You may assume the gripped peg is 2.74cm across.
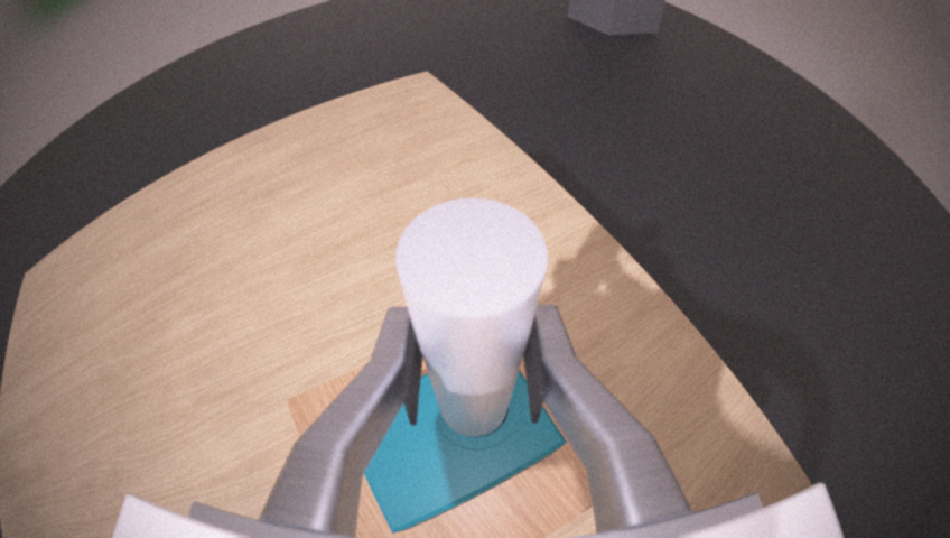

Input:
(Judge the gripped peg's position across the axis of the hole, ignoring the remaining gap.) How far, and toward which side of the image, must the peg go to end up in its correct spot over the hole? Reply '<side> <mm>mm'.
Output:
right 1.3mm
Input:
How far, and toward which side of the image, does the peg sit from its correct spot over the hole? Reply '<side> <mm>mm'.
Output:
left 1.3mm
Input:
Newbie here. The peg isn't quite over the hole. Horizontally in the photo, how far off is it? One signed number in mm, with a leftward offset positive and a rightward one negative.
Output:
+1.3 mm
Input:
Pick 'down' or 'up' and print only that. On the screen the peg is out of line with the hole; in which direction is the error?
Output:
down
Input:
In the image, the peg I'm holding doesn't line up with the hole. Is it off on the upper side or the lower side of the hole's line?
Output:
lower
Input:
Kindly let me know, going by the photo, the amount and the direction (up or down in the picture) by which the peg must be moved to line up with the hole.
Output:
Up, 1.9 mm
